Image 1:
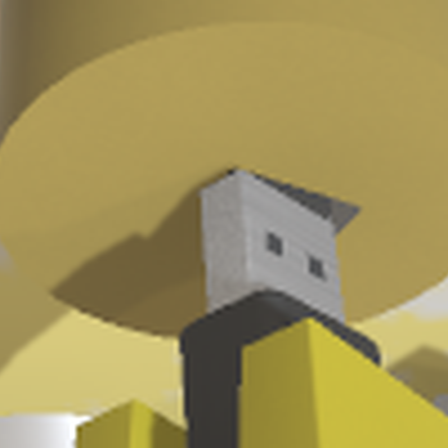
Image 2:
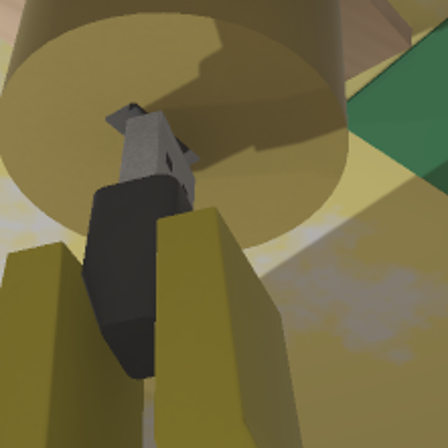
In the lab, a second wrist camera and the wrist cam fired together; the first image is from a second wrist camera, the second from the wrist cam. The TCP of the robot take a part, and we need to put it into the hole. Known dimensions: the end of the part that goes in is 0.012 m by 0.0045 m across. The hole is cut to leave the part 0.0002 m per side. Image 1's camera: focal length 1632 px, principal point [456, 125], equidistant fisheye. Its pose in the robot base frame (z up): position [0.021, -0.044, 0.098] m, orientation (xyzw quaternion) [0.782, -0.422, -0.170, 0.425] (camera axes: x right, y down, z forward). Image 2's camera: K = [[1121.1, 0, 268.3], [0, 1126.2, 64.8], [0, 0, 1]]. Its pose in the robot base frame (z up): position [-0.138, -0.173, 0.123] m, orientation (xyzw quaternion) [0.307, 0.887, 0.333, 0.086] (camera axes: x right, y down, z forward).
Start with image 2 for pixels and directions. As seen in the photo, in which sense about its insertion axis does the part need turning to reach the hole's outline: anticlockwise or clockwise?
anticlockwise

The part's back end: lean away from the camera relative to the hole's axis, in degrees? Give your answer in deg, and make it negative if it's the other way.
-4

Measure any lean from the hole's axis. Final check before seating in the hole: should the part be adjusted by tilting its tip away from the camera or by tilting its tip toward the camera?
It should be adjusted by tilting its tip 4° toward the camera.

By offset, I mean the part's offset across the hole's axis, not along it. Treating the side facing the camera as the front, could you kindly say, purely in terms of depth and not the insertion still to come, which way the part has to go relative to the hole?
Toward the front

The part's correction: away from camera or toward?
Toward the camera.

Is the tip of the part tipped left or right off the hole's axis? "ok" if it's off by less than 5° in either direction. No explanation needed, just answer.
ok

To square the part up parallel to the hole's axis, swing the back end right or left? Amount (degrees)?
0°

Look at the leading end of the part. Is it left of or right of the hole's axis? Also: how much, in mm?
1.2 mm right

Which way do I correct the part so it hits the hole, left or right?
left
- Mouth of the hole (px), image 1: [284, 204]
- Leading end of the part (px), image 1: [267, 206]
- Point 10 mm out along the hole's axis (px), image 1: [293, 306]
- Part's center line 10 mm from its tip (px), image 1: [278, 314]
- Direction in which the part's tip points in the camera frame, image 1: [-0.14, -0.81, 0.56]
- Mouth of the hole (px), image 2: [153, 139]
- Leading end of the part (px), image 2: [162, 149]
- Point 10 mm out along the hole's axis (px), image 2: [145, 203]
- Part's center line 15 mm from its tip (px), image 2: [153, 242]
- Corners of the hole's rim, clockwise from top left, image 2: [103, 118], [134, 101], [201, 159], [171, 175]
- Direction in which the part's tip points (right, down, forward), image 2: [-0.01, -0.62, 0.78]
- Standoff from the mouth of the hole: 0.6 mm
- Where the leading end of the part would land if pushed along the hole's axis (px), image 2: [162, 145]
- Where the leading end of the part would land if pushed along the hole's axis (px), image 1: [267, 200]

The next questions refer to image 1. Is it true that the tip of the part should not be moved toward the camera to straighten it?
Yes

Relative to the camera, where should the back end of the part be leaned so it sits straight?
Toward the camera
